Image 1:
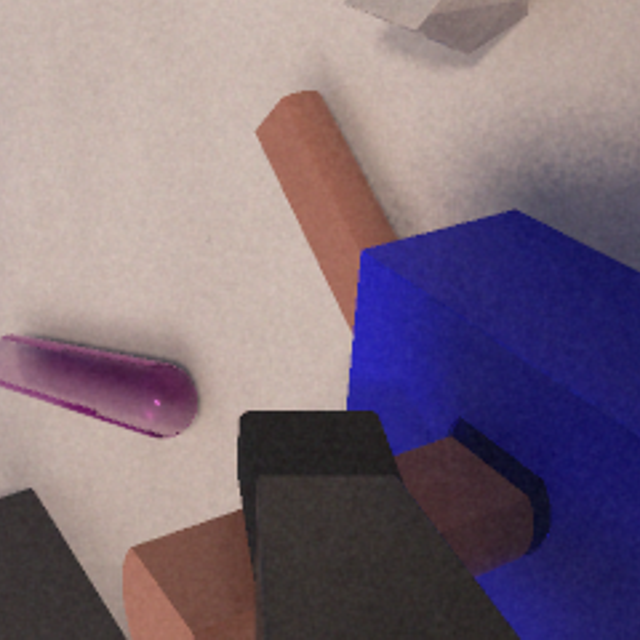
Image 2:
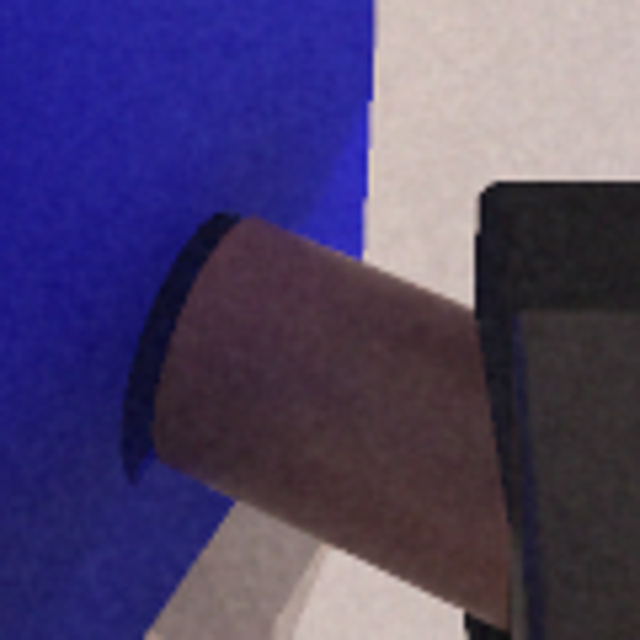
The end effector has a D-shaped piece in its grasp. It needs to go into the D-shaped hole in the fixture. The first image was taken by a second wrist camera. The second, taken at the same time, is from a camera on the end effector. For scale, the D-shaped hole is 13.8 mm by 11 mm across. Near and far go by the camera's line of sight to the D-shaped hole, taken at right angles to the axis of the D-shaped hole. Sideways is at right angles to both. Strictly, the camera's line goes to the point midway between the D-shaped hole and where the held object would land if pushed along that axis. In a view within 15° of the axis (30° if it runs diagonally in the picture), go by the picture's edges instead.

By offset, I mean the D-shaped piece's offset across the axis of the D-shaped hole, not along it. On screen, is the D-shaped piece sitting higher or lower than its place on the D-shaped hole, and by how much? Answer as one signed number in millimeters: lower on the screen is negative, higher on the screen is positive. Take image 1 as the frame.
-1 mm

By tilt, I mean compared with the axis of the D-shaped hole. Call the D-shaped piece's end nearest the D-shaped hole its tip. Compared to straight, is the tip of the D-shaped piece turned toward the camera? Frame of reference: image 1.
No

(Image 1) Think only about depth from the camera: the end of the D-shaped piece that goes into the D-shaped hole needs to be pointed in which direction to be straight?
Toward the camera

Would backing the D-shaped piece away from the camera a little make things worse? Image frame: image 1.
Yes
